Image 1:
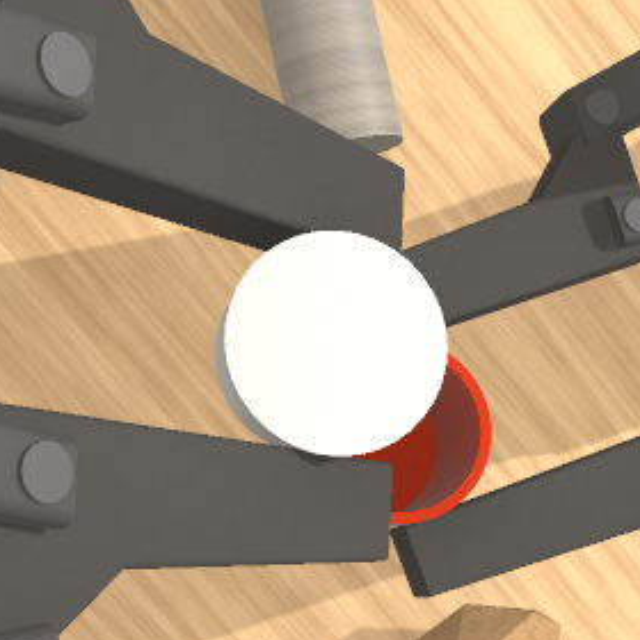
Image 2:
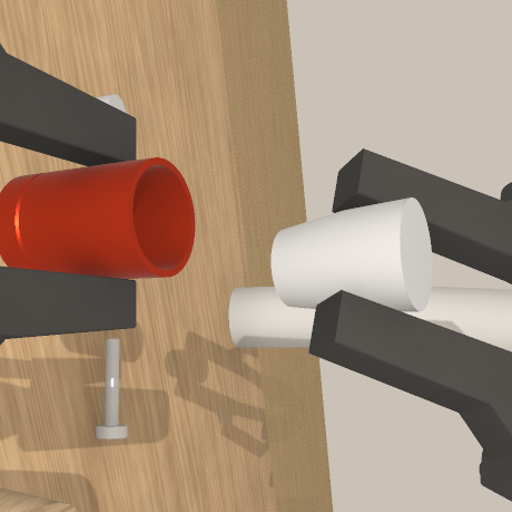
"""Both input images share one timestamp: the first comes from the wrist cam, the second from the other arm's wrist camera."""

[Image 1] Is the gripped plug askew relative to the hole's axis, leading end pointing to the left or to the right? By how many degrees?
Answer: Left, 2.3°
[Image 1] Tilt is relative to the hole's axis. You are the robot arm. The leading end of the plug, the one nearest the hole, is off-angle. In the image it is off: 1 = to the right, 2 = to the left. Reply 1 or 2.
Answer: 2
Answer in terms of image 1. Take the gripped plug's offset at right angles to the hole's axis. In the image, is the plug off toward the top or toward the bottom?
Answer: Top
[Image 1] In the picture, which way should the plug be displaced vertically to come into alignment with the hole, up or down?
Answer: Down
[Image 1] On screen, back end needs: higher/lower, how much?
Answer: Higher, 2.1°
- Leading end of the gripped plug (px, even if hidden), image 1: [292, 369]
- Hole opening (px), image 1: [401, 430]
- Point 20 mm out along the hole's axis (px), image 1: [436, 413]
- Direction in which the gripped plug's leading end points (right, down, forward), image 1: [-0.34, -0.03, 0.94]
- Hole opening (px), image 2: [164, 217]
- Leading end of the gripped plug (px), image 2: [288, 267]
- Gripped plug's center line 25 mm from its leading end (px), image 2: [414, 255]
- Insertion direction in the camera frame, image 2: [-0.88, 0.00, 0.47]
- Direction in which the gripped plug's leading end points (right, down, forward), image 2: [-0.87, 0.05, 0.49]
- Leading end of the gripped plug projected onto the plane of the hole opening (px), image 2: [200, 272]
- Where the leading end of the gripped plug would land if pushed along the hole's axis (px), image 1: [270, 392]
